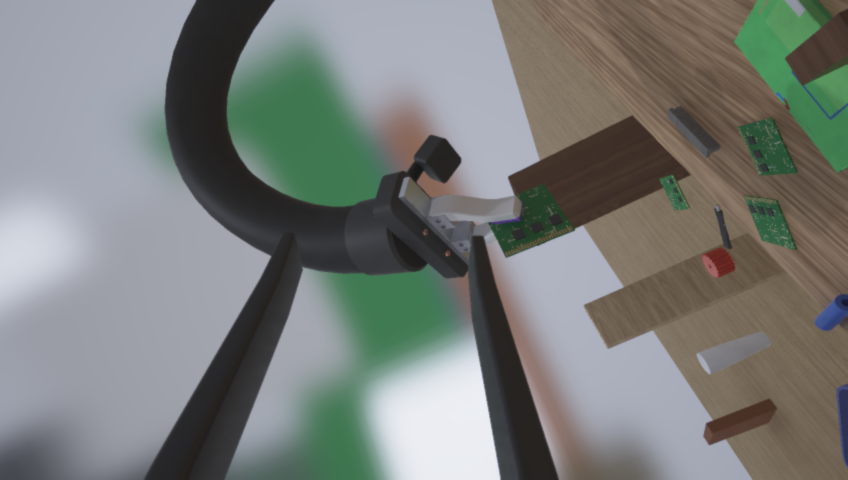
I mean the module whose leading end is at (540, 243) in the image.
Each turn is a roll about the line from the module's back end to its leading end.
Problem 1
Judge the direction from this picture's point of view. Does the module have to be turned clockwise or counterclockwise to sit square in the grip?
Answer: Counterclockwise
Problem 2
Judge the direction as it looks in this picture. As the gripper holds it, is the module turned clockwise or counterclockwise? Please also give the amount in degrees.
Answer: 16° clockwise
